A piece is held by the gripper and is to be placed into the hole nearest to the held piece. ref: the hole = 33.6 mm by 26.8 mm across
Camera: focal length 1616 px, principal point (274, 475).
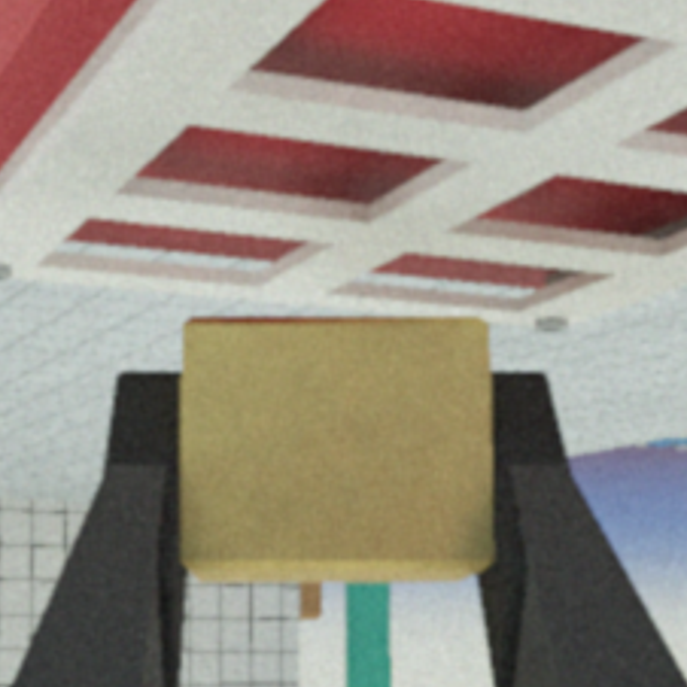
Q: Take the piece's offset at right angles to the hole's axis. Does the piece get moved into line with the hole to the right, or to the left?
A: left
